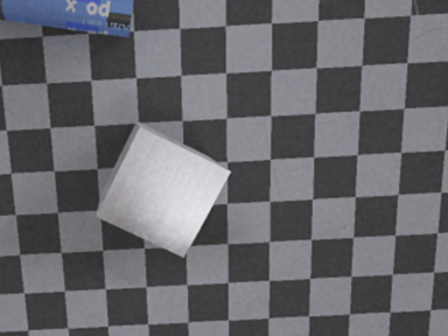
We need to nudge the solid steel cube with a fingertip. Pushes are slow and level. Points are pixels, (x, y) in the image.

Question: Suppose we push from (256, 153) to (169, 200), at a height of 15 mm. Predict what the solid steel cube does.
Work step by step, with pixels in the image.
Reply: In the image, it goes mostly left.
The center of mass is at (158, 183).
The push's line passes below the center of mass.
Pushing left, below the center of mass, turns it clockwise.
Answer: It slides, and turns clockwise by about 25° (seen from above).
